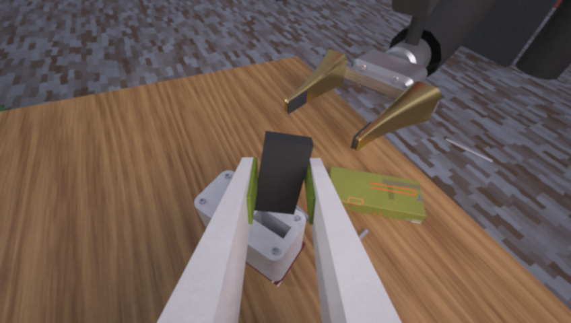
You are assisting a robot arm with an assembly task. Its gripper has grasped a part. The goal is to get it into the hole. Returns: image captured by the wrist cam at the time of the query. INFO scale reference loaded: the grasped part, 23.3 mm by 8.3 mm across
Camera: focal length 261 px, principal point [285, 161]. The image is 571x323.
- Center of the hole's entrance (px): [271, 222]
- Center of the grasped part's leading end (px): [274, 207]
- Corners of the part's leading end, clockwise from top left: [254, 200], [293, 204], [294, 214], [253, 210]
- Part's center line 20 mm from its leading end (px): [279, 181]
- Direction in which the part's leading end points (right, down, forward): [-0.18, 0.81, 0.56]
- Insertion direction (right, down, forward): [-0.02, 0.62, 0.78]
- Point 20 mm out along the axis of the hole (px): [270, 206]
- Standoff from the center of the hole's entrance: 13.8 mm
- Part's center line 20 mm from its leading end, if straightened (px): [273, 188]
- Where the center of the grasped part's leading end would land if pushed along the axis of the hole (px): [274, 218]
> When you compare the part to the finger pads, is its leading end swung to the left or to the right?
Left
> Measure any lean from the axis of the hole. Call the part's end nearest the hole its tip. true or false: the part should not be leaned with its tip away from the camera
false
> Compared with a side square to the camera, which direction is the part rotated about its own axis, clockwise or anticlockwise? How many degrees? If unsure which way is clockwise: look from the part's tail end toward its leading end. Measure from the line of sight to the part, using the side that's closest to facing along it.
Anticlockwise, 8.6°
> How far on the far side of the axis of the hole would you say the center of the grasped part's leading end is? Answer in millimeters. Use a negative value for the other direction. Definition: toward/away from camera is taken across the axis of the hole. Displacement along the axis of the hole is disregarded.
3.0
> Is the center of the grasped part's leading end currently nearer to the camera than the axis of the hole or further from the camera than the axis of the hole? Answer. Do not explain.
Further
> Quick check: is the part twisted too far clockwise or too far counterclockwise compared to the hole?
counterclockwise
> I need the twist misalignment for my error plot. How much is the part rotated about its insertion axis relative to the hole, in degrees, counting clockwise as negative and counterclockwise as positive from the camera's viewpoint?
34.0°
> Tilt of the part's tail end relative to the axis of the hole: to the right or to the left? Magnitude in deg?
Right, 10.5°
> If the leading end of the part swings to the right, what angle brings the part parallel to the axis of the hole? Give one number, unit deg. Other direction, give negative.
10.5
